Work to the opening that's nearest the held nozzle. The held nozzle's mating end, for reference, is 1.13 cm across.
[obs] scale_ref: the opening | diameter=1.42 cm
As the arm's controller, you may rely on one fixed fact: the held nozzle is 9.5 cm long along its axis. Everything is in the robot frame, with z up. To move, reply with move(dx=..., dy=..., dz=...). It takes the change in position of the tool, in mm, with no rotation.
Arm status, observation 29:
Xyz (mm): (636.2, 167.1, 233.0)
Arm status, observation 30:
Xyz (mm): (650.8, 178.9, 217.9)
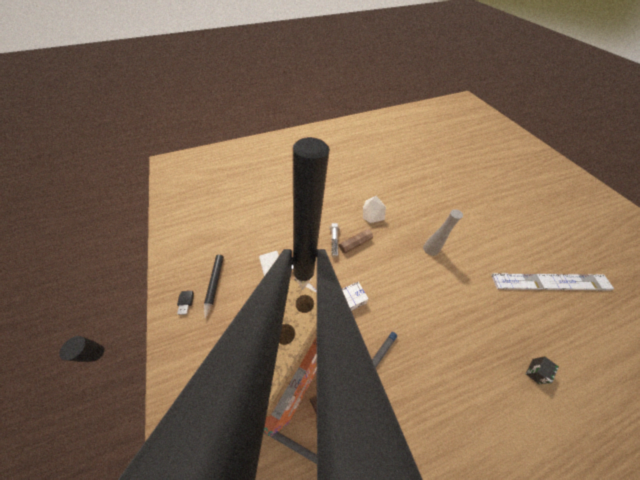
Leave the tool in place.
move(dx=0.0, dy=0.0, dz=0.0)
